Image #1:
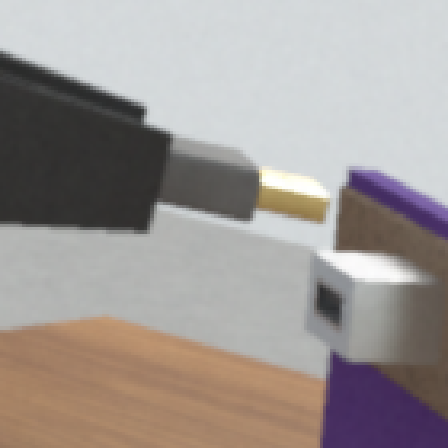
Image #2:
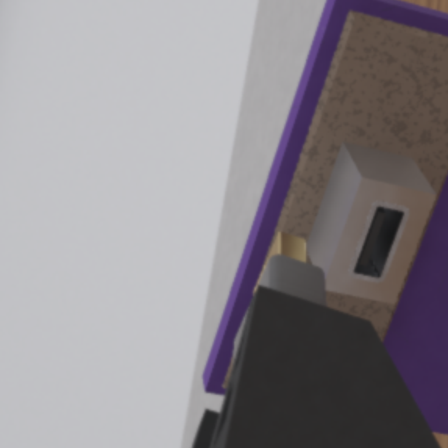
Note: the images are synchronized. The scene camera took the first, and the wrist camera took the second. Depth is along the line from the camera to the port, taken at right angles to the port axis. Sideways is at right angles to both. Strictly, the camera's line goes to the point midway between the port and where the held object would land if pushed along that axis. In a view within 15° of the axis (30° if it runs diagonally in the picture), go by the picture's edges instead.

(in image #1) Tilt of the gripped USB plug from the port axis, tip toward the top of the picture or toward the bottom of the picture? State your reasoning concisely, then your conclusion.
Tip at [318, 202]
20 mm back along its center line: [198, 175]
If it were straight, that would be at [197, 194]
The difference has a component of 19.0 px toward the top of the picture
At about 6.32 px/mm, that's 19.0 / 6.32 = 3.0 mm
Its rear end leans asin(3.0 / 20) = 9° that way, so its tip points toward the bottom of the picture
Final answer: down

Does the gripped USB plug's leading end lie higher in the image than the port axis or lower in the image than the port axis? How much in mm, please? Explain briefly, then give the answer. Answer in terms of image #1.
Tip at [318, 202], port at [329, 304]
Gap along the axis ≈ 0.8 mm
Pushed straight in, it lands at [323, 202]
Its miss has a component of 100.8 px toward the top of the picture
Scale that way ≈ 6.35 px/mm
Offset = 100.8 / 6.35 = 15.9 mm
Final answer: higher, 15.9 mm

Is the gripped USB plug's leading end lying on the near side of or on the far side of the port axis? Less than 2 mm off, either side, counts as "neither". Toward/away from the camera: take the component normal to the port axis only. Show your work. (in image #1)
Image #1: tip at [318, 202], port at [329, 304]
Image #2: tip at [279, 266], port at [378, 242]
Let g be the gap along the axis, d the offset away from image #1's camera, and s the offset downward in image #1
s ≈ -15.9 mm
In image #1 it looks 2.2 mm out along the axis: 0.94 g + 0.34 d + 0.01 s = 2.2
In image #2 it looks -3.7 mm out along the axis: 0.51 g + 0.73 d + 0.45 s = -3.7
Solving: g = 1.1 mm, d = 4.0 mm
Final answer: far side

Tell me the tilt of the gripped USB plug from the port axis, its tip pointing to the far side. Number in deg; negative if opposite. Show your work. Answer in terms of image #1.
If it were straight, the gripped USB plug would be seen about 70° from end-on
It's seen about 73° from end-on
Its rear end leans 73 - 70 = 3° to the far side, so its tip points to the near side
Final answer: -3

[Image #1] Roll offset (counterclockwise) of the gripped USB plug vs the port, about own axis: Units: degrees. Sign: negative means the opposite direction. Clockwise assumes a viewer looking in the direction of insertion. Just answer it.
-3

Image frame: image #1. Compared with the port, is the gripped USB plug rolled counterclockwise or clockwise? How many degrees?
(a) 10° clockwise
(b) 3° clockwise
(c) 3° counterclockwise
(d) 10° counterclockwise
b
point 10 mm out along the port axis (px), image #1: [268, 300]
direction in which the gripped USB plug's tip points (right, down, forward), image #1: [0.97, 0.22, 0.07]
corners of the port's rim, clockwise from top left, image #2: [377, 205], [405, 211], [379, 278], [352, 272]
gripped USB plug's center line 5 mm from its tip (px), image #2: [279, 282]
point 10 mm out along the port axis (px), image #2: [393, 272]
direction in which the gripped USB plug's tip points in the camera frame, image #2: [0.00, -0.39, 0.92]
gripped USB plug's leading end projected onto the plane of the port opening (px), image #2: [278, 263]
